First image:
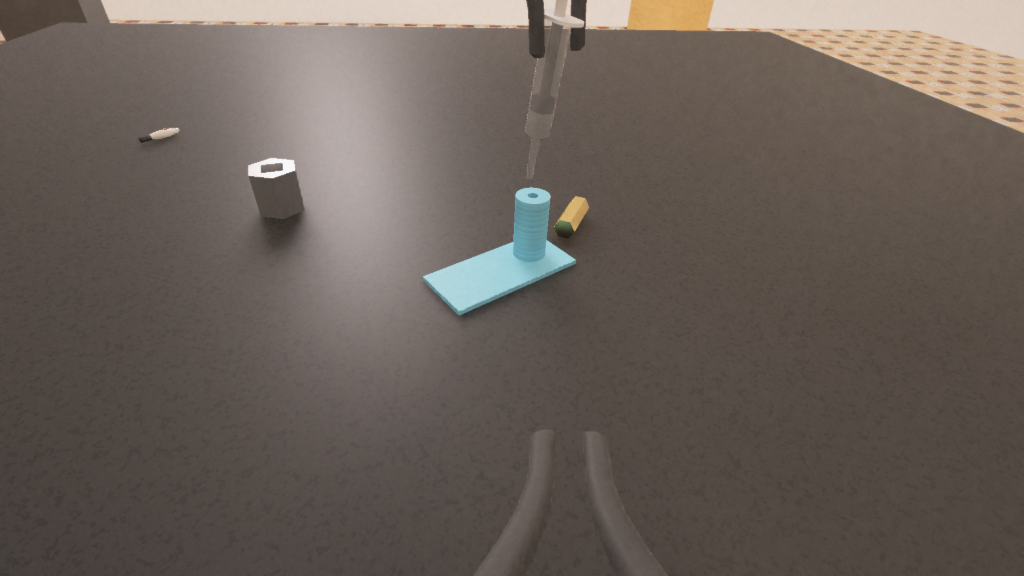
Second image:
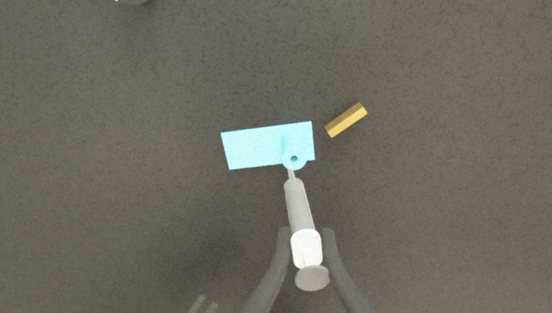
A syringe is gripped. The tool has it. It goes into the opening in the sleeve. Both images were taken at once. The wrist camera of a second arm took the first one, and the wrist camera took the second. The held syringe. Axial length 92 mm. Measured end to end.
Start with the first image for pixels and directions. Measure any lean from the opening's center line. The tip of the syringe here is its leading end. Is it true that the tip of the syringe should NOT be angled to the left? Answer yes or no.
yes
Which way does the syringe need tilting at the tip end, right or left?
Right
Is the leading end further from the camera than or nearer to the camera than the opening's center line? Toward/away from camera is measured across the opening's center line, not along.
nearer
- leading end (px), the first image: x=529, y=177
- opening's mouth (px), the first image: x=532, y=195
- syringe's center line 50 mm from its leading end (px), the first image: x=547, y=79
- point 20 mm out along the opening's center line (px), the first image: x=535, y=160
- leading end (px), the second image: x=289, y=166
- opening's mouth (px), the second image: x=294, y=158
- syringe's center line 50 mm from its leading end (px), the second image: x=299, y=212
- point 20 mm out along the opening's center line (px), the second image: x=295, y=171
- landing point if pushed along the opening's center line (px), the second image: x=289, y=159
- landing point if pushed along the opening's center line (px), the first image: x=527, y=197
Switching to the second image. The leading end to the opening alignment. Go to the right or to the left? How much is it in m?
right, 0.0037 m
